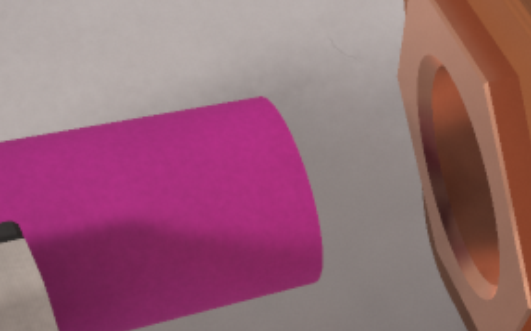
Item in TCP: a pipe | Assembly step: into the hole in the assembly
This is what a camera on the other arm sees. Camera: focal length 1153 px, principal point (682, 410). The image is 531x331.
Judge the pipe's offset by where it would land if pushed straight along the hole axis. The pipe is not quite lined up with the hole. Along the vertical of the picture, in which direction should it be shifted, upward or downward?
Downward
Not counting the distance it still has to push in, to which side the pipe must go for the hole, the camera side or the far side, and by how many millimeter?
To the camera side, 11.1 mm.
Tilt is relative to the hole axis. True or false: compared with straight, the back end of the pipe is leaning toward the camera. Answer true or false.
true
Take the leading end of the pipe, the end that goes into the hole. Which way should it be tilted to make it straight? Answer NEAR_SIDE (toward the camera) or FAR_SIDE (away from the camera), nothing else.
NEAR_SIDE
